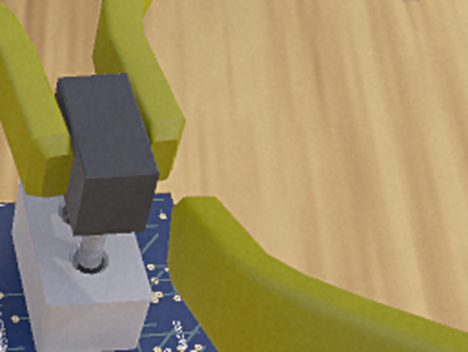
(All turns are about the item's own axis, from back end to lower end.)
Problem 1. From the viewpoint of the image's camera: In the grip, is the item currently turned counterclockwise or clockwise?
Clockwise
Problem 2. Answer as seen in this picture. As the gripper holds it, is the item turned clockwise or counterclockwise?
Clockwise
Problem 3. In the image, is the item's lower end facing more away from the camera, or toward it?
Away
